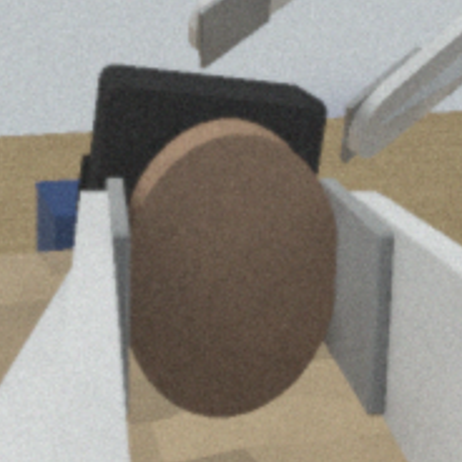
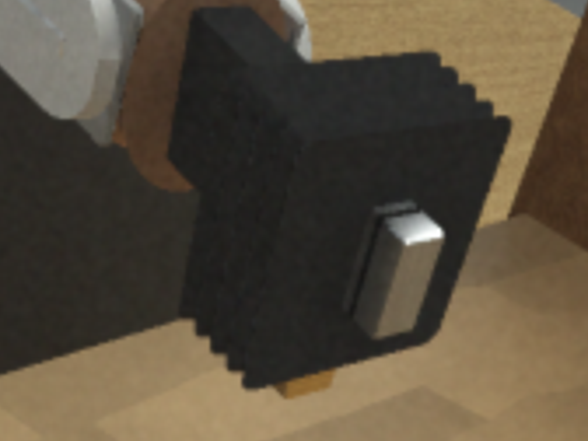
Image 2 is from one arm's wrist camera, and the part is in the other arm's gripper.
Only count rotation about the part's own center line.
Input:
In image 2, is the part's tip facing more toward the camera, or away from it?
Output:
Toward

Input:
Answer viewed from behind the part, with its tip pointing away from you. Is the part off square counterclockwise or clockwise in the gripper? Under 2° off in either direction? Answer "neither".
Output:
Clockwise
